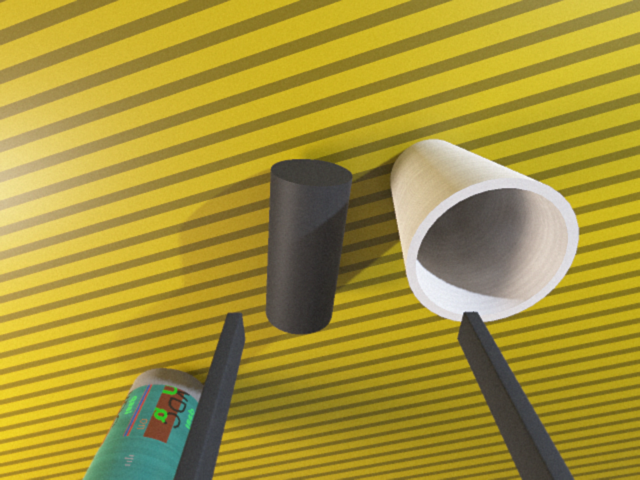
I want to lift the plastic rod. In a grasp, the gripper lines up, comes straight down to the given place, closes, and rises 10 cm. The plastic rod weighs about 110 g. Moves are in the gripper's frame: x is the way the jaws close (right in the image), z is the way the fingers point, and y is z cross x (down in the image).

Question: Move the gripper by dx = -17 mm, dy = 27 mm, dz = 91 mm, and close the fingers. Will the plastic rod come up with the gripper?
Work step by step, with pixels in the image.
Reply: Open fingertips: (247, 248) and (364, 248)
Their height above the table: 23 mm
Way in: clear.
The fingers overlap it by 18 mm from their tips.
Width at the pads: 40 mm
Once gripped, the pads press on it about 15° from head-on.
Weight: about 110 g
Center of mass: (304, 248), 2 mm horizontally from the middle of where it's gripped
The pads can hold that.
Answer: Yes

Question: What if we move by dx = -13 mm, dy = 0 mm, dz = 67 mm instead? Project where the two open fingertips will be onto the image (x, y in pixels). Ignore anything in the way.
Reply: (241, 225) and (382, 225)

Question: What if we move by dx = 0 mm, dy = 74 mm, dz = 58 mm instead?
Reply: (276, 357) and (398, 357)
